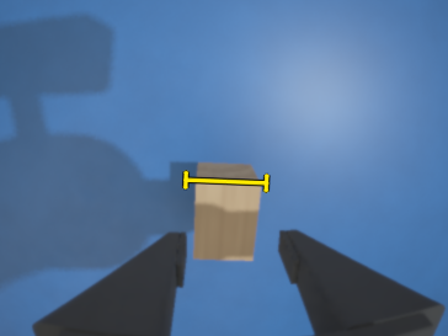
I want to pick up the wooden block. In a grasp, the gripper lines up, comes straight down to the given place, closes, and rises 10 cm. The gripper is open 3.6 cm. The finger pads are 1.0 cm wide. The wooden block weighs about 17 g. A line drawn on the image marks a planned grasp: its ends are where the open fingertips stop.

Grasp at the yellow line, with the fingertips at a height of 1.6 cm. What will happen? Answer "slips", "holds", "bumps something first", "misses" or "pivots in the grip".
holds
